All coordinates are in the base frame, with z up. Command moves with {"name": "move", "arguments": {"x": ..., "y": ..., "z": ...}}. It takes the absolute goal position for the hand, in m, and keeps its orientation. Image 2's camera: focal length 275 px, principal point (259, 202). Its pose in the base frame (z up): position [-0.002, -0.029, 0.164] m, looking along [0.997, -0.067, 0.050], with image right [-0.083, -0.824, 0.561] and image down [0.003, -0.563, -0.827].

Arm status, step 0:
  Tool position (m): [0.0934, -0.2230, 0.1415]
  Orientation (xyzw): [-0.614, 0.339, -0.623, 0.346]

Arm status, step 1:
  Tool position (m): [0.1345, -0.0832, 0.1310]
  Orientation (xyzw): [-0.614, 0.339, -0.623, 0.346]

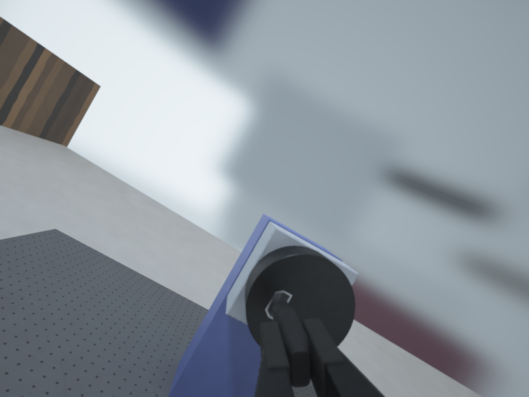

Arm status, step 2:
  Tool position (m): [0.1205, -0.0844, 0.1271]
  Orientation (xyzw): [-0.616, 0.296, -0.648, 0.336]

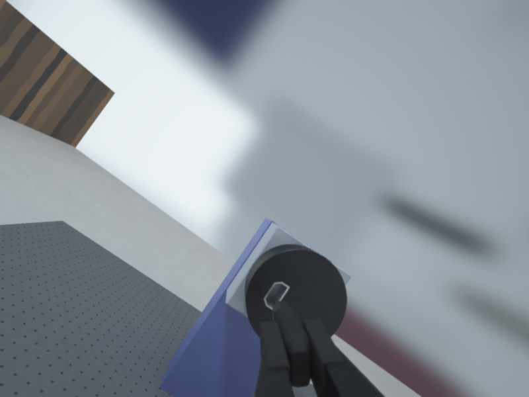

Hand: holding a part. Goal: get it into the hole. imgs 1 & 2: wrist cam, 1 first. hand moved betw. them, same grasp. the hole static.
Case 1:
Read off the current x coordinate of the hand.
0.1205 m
